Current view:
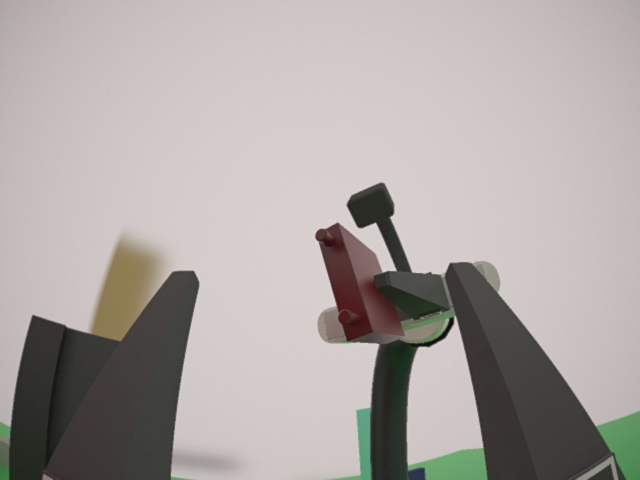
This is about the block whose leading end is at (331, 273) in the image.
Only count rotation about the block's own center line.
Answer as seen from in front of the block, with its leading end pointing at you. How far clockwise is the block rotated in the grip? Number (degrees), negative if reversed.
-7
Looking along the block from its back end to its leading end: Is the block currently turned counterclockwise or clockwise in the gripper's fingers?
clockwise
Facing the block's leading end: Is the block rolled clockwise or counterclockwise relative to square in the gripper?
counterclockwise
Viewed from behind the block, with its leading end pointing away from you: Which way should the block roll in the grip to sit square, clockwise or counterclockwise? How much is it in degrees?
7° counterclockwise
